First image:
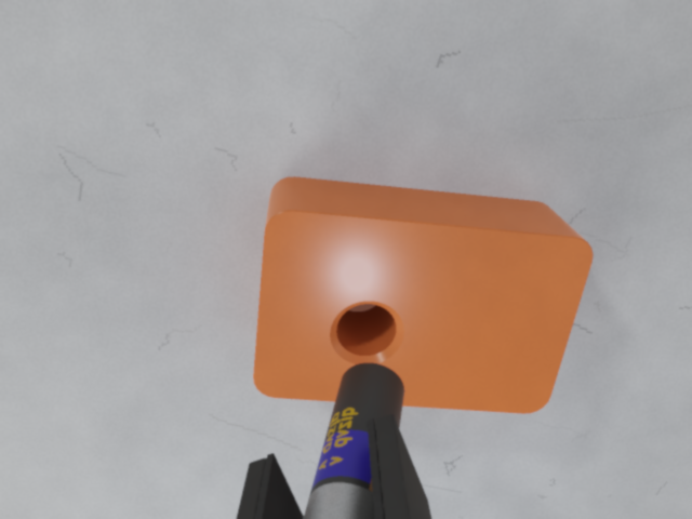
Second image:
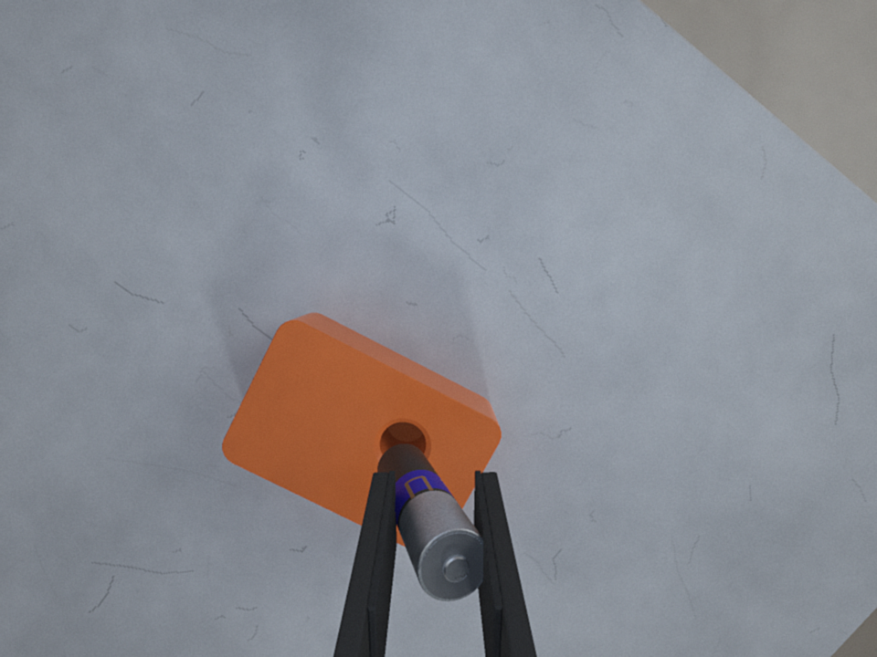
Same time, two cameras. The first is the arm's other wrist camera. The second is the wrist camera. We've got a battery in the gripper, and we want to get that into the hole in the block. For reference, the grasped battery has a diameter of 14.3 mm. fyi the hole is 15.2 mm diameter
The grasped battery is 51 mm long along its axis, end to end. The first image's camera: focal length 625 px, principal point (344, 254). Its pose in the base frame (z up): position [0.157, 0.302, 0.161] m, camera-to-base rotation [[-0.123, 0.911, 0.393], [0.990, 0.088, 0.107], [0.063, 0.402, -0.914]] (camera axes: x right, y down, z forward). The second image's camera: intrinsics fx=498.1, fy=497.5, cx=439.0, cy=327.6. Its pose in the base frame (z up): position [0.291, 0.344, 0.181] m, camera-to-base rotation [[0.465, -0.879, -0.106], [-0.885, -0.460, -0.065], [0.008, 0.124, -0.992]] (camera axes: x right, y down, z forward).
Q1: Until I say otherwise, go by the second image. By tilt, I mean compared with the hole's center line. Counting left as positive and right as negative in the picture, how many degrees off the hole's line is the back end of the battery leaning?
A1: -15°

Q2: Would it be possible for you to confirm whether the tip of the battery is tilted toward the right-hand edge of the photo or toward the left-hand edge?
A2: It is tilted toward the left-hand edge.

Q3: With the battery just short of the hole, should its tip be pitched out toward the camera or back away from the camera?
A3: Out toward the camera

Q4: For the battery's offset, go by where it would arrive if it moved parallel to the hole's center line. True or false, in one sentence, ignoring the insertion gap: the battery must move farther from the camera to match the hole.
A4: True, it must move farther from the camera.

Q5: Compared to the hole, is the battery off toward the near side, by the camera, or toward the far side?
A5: Toward the near side, 1.3 mm.

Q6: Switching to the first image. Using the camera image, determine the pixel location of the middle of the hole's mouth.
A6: (367, 333)

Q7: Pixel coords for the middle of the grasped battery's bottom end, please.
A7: (372, 386)

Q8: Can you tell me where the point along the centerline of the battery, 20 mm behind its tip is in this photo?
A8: (358, 456)

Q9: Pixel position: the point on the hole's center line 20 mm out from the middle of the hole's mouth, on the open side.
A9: (375, 381)

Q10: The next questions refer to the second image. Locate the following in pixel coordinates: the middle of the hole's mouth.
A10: (402, 446)

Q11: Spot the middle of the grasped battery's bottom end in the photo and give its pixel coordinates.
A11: (402, 467)

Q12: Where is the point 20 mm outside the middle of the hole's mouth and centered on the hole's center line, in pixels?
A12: (397, 471)

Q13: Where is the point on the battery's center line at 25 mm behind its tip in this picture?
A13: (423, 507)

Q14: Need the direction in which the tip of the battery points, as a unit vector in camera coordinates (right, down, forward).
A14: [-0.27, -0.10, 0.96]

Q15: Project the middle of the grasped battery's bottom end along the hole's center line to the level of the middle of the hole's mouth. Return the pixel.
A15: (406, 442)

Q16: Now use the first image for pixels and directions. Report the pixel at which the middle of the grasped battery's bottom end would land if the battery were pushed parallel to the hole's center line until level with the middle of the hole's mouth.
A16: (364, 339)

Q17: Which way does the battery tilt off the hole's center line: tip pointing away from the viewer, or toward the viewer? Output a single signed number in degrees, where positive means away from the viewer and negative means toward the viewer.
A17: -4
